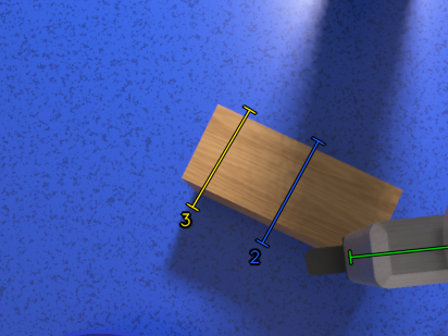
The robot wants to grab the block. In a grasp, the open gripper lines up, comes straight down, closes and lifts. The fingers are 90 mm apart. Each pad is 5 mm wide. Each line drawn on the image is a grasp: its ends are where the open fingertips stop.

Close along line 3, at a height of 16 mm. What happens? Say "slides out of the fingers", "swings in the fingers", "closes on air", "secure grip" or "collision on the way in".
secure grip
